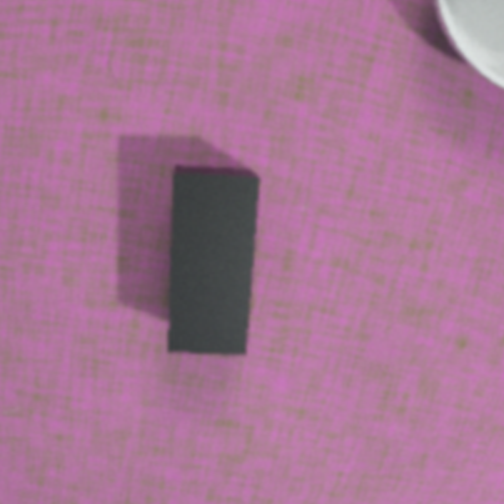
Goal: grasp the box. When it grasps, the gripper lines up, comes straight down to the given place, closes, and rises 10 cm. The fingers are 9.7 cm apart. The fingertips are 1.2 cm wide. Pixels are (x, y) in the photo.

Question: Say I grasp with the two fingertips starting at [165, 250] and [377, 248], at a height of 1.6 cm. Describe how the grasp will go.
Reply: It's held firmly, and lifts cleanly.
